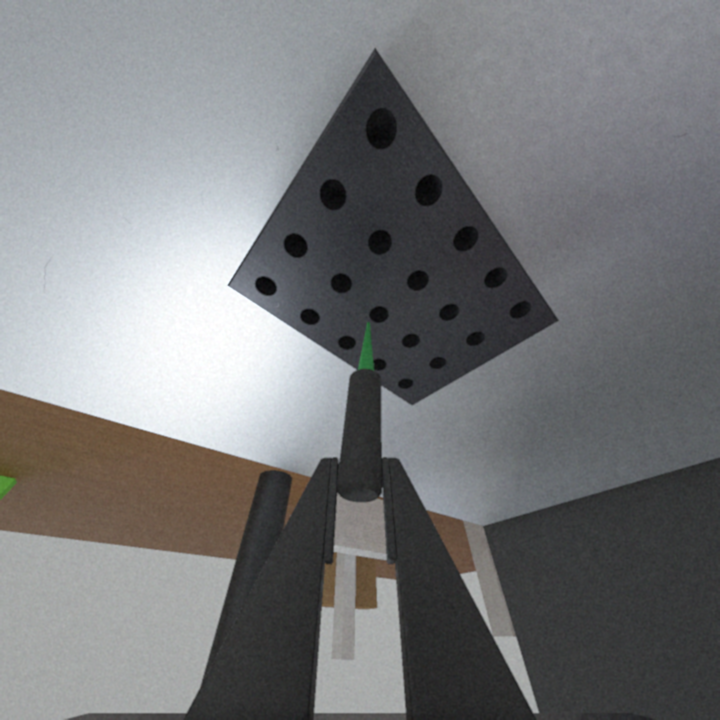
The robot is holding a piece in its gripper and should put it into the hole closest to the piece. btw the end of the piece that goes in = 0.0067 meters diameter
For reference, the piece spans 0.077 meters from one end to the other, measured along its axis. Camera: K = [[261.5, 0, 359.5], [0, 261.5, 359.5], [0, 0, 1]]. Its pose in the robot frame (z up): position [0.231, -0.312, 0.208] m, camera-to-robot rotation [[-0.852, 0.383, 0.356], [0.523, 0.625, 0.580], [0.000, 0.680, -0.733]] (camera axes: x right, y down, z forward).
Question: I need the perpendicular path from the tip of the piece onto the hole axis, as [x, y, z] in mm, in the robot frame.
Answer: [-5.7, 0.1, 0.0]
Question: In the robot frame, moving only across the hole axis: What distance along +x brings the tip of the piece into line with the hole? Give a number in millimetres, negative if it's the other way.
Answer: -5.7
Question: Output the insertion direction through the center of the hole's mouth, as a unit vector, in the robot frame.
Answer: [0.00, 0.00, -1.00]
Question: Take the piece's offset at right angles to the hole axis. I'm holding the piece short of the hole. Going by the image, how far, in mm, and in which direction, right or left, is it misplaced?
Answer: 5.2 mm, left
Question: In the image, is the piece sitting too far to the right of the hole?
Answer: No
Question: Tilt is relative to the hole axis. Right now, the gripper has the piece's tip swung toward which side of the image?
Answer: Right
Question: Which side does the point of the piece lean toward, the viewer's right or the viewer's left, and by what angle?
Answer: The viewer's right, 3°
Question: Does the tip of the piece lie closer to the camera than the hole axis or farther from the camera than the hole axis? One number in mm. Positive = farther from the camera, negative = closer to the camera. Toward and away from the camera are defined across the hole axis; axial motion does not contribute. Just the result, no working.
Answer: 2.4
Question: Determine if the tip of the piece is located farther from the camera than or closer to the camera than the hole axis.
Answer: farther
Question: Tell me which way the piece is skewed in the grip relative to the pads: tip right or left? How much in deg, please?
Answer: right, 3 degrees
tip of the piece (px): (368, 323)
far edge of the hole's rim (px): (379, 323)
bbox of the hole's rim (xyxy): [369, 306, 389, 323]
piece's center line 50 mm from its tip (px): (363, 410)
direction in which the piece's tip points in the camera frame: [0.06, -0.68, 0.73]
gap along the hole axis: 2.7 mm
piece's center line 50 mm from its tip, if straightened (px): (372, 410)
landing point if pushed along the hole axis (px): (368, 319)
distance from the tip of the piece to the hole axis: 5.7 mm
